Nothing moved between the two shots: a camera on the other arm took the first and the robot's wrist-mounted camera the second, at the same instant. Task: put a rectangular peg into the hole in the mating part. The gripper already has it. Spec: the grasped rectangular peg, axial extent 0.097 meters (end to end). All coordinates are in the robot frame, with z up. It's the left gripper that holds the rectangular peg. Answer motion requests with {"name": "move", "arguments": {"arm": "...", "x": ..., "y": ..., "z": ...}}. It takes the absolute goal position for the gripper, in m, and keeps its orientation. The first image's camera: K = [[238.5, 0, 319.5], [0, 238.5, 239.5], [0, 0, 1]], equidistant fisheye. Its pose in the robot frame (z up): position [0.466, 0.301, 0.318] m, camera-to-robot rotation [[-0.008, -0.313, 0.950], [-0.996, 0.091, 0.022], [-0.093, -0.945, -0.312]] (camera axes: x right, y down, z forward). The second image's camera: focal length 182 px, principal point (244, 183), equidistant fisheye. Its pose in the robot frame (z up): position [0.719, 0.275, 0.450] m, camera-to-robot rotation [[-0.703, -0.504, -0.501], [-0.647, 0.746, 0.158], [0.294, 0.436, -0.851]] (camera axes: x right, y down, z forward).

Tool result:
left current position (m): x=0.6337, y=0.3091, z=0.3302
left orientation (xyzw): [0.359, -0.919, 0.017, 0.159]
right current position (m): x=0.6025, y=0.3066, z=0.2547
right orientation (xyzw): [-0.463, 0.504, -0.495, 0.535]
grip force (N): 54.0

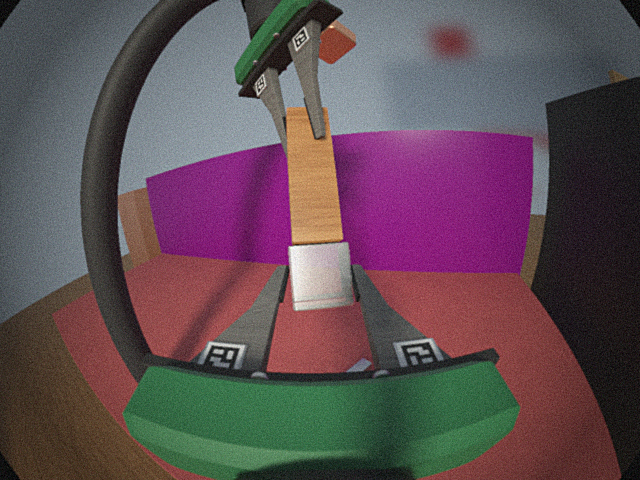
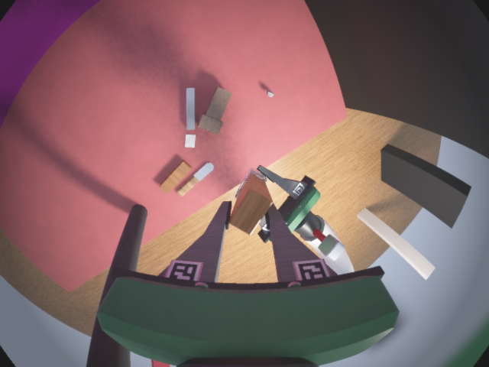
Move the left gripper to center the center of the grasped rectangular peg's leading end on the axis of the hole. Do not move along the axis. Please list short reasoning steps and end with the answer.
Now at x=0.6337, y=0.3091, z=0.3302
Move by x=-0.0001, y=0.0000, z=0.0000
x: 0.6337 - 0.0001 = 0.6336
y: 0.3091 + 0.0000 = 0.3091
z: 0.3302 + 0.0000 = 0.3302
Answer: {"name": "move", "arguments": {"arm": "left", "x": 0.6336, "y": 0.3091, "z": 0.3302}}
